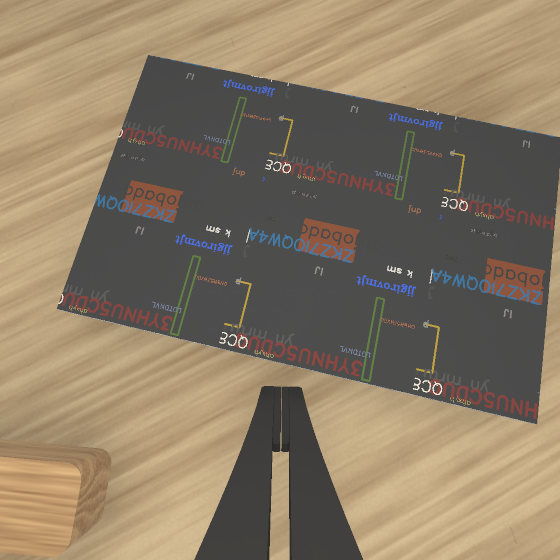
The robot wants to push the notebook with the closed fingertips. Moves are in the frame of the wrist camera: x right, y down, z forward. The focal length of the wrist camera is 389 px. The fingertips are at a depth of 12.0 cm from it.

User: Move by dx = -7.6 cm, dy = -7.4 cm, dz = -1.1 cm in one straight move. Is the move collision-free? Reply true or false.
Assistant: false

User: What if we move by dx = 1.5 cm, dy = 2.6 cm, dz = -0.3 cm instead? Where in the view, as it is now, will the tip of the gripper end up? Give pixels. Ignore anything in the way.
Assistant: (331, 479)
